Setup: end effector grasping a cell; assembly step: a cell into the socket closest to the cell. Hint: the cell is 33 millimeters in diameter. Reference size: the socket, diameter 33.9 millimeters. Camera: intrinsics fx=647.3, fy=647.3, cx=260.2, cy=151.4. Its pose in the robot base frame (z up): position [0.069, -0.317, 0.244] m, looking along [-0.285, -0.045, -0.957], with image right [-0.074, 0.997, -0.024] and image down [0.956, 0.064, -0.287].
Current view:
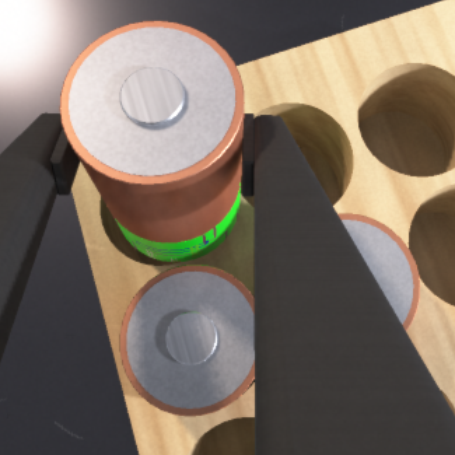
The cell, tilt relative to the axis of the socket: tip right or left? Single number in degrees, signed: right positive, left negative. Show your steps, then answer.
Tip at (177, 201)
50 mm back along its center line: (158, 123)
If it were straight, that would be at (139, 145)
The difference has a component of 17.6 px right
At about 5.14 px/mm, that's 17.6 / 5.14 = 3.4 mm
Its top leans asin(3.4 / 50) = 4° that way, so its tip points left
=> -4
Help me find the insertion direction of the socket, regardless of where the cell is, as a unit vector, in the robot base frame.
[0.00, 0.00, -1.00]
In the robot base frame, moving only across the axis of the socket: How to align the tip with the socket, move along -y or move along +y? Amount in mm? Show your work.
Move right ≈ -4.8 mm, along [-0.07, 1.00, 0.00]
Move toward the bottom of the picture ≈ -0.2 mm, along [1.00, 0.07, 0.00]
y: -4.8 × 1.0 + -0.2 × 0.07 = -4.8 mm
=> -y, 4.8 mm
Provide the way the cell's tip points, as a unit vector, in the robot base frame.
[0.10, -0.06, -0.99]
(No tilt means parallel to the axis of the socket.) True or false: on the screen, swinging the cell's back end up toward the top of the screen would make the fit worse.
True
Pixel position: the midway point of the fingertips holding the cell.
(163, 128)
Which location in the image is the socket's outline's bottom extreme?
(159, 265)
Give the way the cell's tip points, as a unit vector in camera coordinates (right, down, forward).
[-0.04, 0.37, 0.93]
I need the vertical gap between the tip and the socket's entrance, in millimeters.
3.3 mm
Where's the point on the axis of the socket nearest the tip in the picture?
(159, 200)
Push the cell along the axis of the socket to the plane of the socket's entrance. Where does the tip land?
(179, 203)
